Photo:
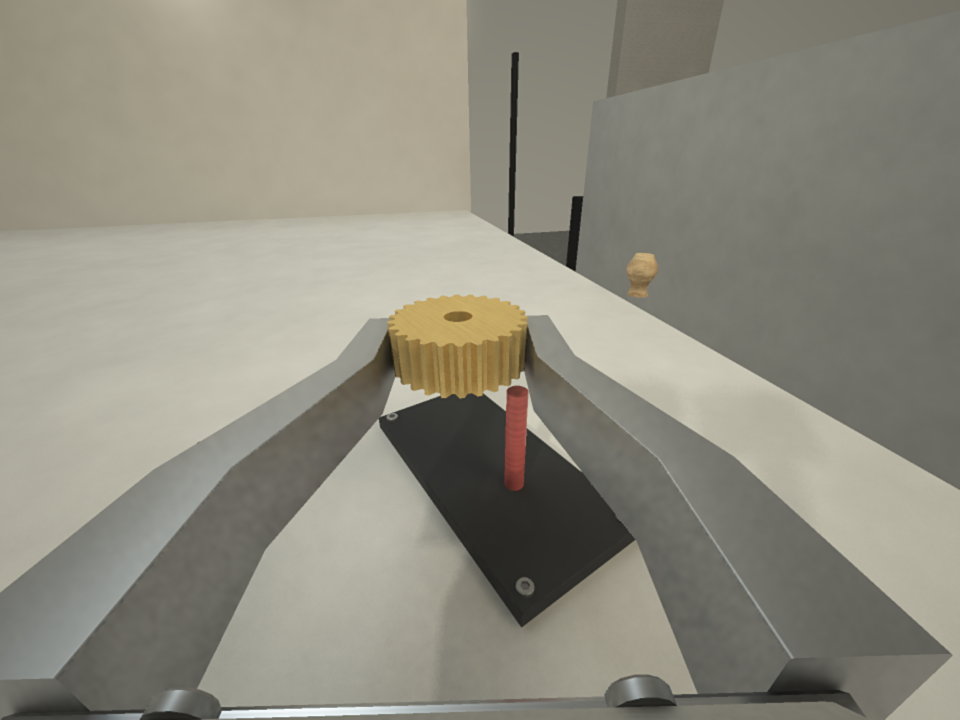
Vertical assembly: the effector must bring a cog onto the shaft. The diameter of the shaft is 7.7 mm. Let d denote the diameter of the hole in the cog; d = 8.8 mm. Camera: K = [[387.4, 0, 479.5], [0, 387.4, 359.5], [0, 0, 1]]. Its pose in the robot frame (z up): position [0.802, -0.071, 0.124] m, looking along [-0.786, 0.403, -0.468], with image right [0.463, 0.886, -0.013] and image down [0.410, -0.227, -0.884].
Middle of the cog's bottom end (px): [460, 362]
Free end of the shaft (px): [517, 391]
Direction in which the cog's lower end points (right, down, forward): [0.01, 0.88, 0.47]
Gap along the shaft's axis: 13.9 mm
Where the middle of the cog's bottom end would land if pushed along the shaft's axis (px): [461, 398]
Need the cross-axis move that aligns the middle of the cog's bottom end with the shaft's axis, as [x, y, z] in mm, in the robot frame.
[5.5, 19.0, 0.0]
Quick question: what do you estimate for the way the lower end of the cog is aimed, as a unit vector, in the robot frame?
[0.00, 0.00, -1.00]
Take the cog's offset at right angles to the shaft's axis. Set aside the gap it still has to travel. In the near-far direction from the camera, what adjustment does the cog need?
Move it farther from the camera.
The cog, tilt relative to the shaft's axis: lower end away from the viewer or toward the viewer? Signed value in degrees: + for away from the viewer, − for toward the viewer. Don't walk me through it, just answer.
0
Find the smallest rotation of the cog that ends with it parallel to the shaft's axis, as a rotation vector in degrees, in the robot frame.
[0, 0, 0]
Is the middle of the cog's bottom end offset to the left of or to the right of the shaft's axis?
Left
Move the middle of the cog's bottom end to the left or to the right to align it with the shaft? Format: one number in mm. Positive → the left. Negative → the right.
-19.3
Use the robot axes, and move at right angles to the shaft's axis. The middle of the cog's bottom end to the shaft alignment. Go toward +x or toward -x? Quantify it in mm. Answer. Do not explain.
5.5 mm +x
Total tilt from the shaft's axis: 0°
